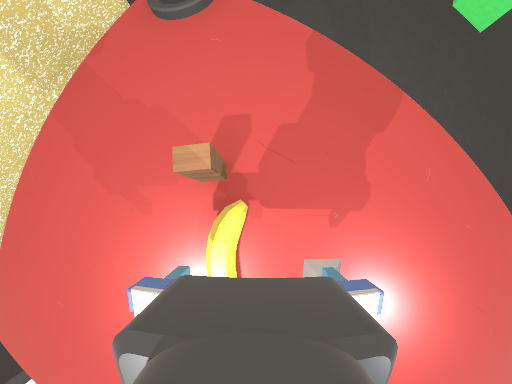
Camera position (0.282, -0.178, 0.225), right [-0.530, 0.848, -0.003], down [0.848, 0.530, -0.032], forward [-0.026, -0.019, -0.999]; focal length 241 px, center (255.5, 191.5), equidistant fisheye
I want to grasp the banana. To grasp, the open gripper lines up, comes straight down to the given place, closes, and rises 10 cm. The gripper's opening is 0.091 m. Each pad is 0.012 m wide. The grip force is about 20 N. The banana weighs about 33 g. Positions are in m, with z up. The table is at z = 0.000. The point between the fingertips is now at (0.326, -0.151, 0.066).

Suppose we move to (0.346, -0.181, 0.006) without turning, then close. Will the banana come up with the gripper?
Yes.

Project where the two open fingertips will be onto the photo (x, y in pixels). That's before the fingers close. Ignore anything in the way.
(170, 254) and (266, 258)

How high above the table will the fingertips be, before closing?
0.006 m

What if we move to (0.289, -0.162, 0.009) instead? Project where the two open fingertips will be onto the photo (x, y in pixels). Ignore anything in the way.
(217, 216) and (317, 216)

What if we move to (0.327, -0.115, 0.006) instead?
(239, 275) and (334, 273)

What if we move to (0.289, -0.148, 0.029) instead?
(228, 226) and (337, 226)
